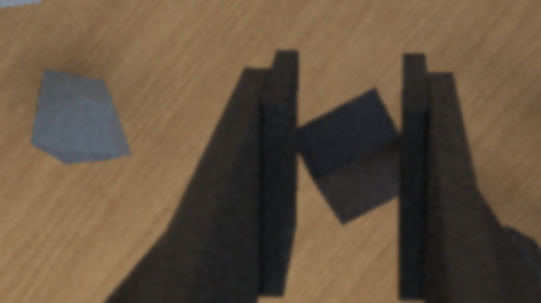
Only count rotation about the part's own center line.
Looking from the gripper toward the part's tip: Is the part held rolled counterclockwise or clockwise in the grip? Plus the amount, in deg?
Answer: 29 deg counterclockwise
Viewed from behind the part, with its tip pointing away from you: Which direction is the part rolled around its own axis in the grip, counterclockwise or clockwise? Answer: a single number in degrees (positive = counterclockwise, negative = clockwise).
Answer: 29
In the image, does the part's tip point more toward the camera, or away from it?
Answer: away
